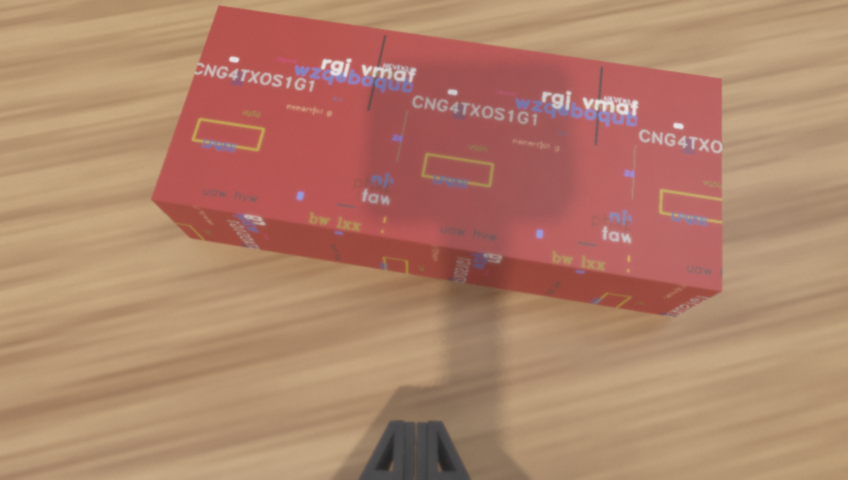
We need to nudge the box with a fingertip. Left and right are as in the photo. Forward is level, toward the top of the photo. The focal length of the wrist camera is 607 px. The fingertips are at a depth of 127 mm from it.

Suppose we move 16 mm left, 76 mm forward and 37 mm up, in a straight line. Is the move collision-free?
Yes.

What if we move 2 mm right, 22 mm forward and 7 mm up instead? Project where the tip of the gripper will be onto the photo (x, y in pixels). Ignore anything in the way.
(425, 322)

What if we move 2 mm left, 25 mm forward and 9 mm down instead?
(408, 322)

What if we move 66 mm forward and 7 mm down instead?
(417, 165)
